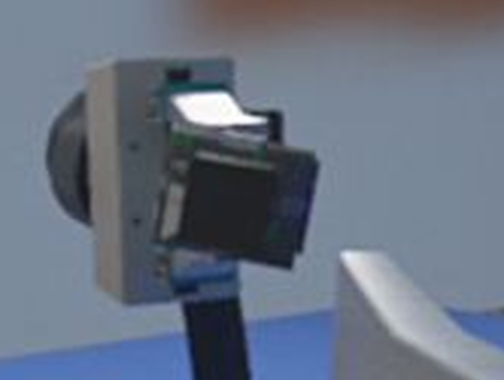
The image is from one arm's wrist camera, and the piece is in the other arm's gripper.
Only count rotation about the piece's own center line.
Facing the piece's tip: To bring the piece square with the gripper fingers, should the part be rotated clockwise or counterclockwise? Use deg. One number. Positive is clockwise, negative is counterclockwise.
-12
